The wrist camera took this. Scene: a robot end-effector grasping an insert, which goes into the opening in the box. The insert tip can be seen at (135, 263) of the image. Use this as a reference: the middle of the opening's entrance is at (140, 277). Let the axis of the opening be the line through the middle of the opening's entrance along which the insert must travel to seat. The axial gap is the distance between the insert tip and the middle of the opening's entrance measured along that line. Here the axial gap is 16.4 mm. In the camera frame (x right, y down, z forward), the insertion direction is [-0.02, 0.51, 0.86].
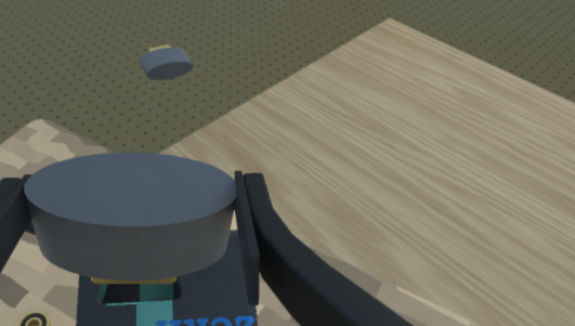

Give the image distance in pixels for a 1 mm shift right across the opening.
3.6

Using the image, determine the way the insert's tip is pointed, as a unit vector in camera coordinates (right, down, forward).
[-0.08, 0.69, 0.72]

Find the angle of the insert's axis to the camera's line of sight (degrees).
27°

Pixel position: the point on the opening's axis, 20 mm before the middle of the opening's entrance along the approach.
(133, 258)

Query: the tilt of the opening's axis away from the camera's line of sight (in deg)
14°

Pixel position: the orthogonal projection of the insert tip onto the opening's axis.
(134, 262)

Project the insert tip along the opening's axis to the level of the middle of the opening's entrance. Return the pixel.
(140, 277)

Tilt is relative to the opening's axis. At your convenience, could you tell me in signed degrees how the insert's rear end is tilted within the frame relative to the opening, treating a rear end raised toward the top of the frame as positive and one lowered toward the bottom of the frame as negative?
+13°

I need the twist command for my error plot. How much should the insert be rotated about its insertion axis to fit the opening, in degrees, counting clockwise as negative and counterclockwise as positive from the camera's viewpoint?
2°

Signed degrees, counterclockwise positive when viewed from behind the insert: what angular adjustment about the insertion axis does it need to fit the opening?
+2

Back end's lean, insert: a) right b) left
a

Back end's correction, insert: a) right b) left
b
